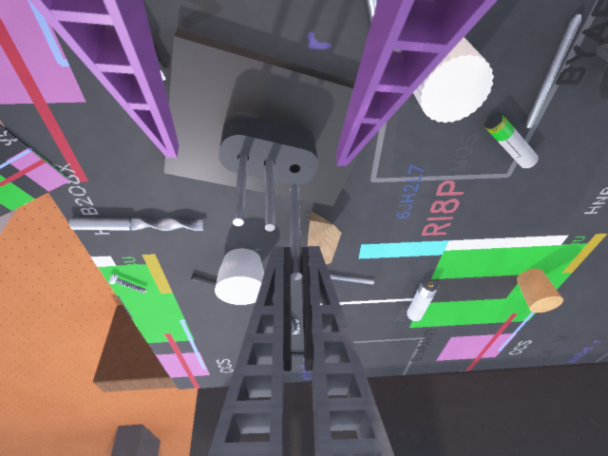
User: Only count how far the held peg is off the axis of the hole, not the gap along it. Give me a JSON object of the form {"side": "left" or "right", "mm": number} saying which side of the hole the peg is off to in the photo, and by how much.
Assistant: {"side": "left", "mm": 1}
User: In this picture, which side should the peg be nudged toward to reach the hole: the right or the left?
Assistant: It should be nudged toward the right.
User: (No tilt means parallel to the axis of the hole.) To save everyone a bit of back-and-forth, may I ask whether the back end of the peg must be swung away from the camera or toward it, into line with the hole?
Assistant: Away
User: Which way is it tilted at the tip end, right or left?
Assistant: right
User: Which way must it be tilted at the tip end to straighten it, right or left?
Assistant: left
